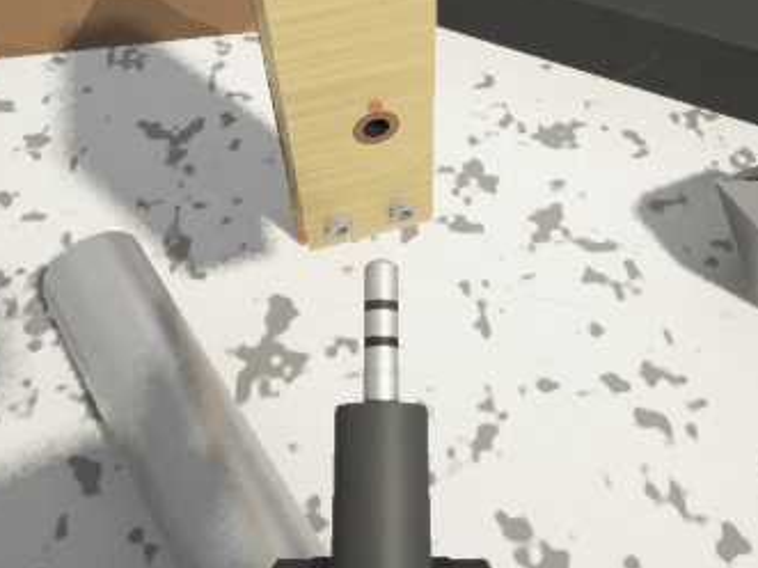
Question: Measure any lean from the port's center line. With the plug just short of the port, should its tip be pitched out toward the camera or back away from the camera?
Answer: Back away from the camera
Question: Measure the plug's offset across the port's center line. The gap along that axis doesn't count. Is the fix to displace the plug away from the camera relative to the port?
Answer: Yes
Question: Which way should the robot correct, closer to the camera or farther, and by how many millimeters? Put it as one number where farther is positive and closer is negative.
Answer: +10.5 mm
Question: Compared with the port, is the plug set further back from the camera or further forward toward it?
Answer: Further forward
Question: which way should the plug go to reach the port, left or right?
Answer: right
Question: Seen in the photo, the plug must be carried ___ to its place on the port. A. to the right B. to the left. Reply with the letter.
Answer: A
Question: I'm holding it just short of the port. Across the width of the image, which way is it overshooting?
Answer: To the left.
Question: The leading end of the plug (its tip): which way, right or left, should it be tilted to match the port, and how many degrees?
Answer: Left, 17°
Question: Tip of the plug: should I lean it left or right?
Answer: Left.
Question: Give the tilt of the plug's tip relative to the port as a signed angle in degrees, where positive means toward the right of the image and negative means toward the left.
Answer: +17°
